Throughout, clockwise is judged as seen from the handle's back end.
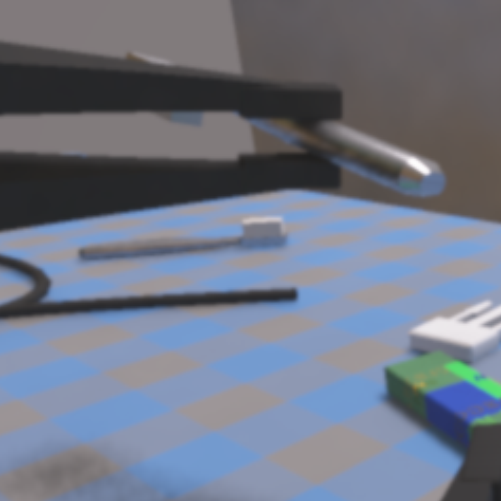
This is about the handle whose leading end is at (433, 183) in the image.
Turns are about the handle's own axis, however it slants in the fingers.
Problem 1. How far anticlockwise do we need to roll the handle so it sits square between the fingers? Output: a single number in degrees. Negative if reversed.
-15

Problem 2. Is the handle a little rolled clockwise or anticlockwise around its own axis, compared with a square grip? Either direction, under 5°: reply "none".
Anticlockwise
